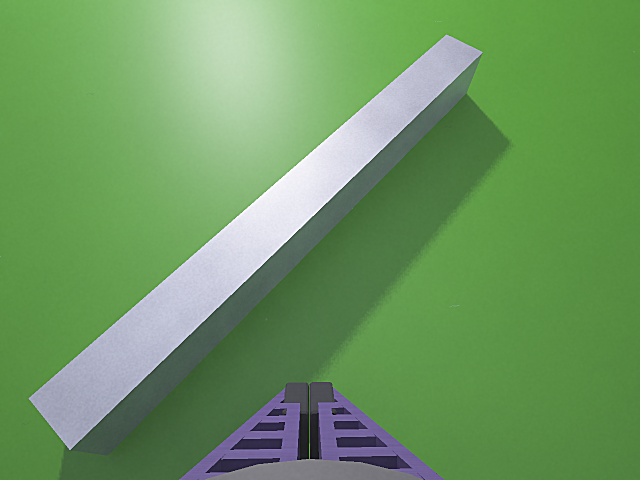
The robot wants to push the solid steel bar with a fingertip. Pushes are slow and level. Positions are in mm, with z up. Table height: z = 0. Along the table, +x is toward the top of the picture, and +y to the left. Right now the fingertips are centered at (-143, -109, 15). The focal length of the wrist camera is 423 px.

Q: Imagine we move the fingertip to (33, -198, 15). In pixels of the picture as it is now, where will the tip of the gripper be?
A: (480, 54)

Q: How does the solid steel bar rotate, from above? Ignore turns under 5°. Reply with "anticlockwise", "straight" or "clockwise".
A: straight

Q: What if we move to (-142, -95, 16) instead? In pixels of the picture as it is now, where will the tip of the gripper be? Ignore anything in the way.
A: (266, 404)

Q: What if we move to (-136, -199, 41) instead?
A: (636, 368)
